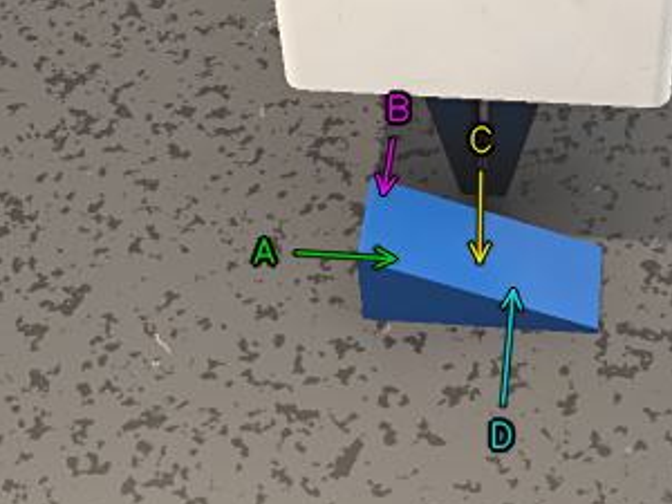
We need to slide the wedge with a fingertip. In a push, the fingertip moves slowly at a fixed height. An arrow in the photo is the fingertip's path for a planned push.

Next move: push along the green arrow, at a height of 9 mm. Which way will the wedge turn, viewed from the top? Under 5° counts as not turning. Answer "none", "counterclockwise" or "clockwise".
none
